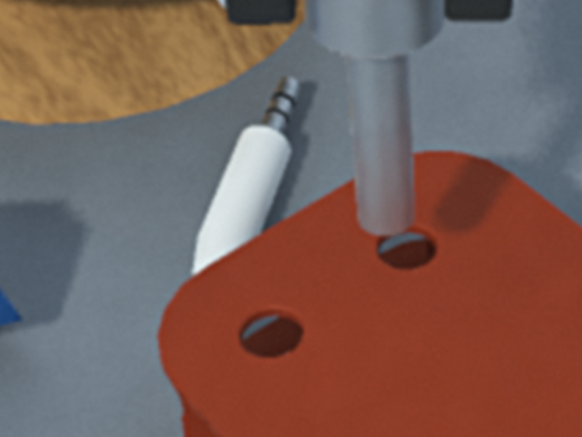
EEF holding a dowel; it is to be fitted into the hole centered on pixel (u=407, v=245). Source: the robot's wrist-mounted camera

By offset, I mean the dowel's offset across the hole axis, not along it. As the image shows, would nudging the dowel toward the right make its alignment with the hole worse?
No
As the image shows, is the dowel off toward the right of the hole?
No
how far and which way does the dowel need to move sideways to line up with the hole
2.1 mm right
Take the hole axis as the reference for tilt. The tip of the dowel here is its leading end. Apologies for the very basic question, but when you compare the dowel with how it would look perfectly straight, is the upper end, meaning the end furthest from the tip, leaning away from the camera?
Yes
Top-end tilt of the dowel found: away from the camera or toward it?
The top end is tilted 6° away from the camera.
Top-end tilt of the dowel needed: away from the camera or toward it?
The top end needs tilting 6° toward the camera.
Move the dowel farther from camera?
Yes
